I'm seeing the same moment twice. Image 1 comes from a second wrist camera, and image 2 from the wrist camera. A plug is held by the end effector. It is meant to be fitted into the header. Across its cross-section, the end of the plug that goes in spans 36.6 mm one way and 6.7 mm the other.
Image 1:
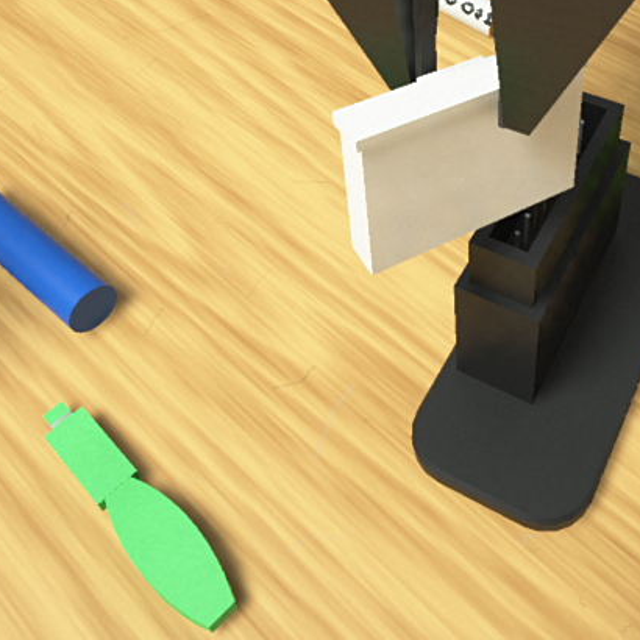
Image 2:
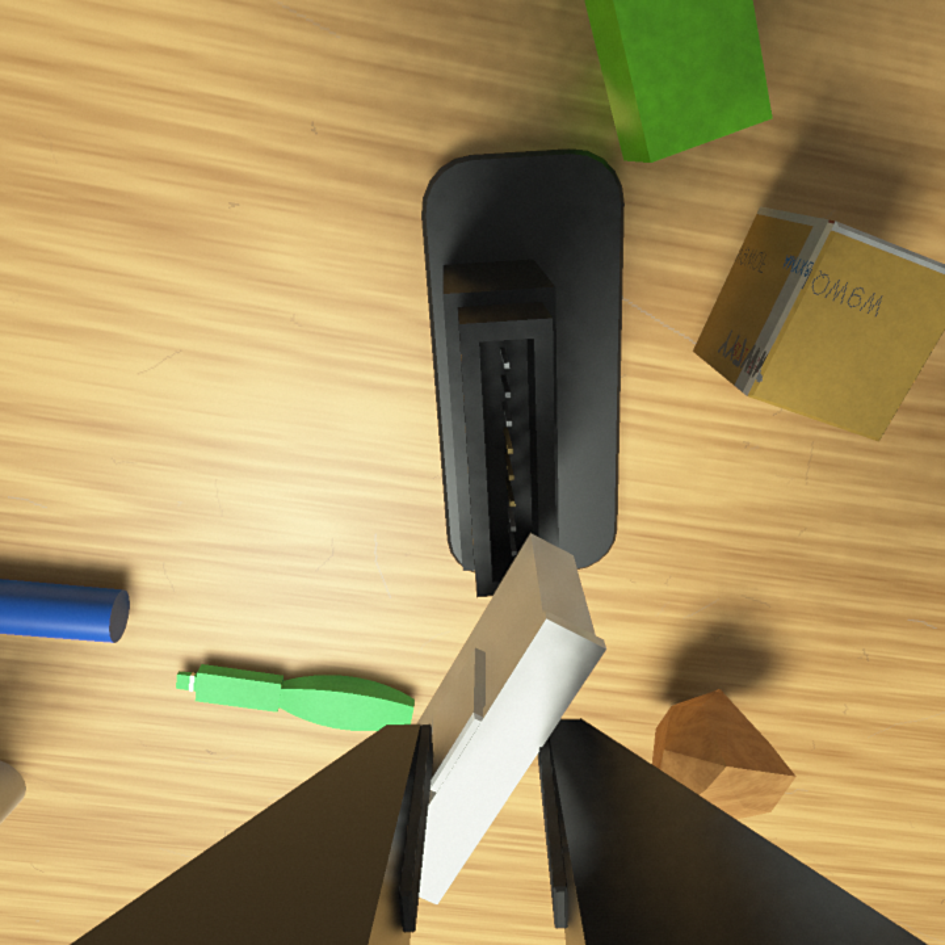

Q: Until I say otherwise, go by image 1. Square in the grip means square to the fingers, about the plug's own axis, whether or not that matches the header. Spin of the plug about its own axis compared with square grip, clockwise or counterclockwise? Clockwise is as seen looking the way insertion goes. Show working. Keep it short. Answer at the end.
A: Across its leading end, its midline runs from x=362, y=262 to x=561, y=176
Square in the fingers, that would run from x=408, y=297 to x=516, y=149
So it's rolled about 31° clockwise
So: clockwise
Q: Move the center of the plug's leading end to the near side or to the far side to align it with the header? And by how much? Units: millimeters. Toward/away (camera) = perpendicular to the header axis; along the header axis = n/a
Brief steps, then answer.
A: Image 1: leading end at x=467, y=216, header at x=551, y=168
Image 2: leading end at x=487, y=648, header at x=511, y=468
Let g be the gap along the axis, d the offset away from image 1's camera, and s the offset to the right in image 1
s ≈ -14.0 mm
In image 1 it looks -8.8 mm out along the axis: 0.66 g + 0.75 d + 0.05 s = -8.8
In image 2 it looks 24.4 mm out along the axis: 0.4 g - 0.89 d - 0.23 s = 24.4
Solving: g = 9.8 mm, d = -19.4 mm
So: 19.4 mm to the far side
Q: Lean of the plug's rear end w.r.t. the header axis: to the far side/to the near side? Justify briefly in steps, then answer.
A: Leading end at x=467, y=216
20 mm back along its center line: x=467, y=118
If it were straight, that would be at x=465, y=130
The difference has a component of 12.9 px to the far side
At about 5.05 px/mm, that's 12.9 / 5.05 = 2.6 mm
Its rear end leans asin(2.6 / 20) = 7° that way, so its leading end points to the near side
So: far side
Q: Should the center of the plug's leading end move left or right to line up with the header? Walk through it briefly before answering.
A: Leading end at x=467, y=216, header at x=551, y=168
Gap along the axis ≈ 9.9 mm
Pushed straight in, it lands at x=467, y=254
Its miss has a component of 81.0 px left
Scale that way ≈ 5.79 px/mm
Offset = 81.0 / 5.79 = 14.0 mm
So: right
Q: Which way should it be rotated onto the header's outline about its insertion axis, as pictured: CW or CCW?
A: CCW
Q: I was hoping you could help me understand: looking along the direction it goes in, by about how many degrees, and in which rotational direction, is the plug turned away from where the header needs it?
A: 32° clockwise
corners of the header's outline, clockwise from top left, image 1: x=572, y=97, x=607, y=109, x=527, y=252, x=488, y=236
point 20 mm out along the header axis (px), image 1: x=558, y=89
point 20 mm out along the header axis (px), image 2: x=525, y=534
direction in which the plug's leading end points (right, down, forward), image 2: [0.02, -0.29, 0.96]
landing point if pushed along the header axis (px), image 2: x=484, y=609
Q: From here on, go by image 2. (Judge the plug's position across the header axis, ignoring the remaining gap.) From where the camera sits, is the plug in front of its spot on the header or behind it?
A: behind
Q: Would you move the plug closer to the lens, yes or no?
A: Yes
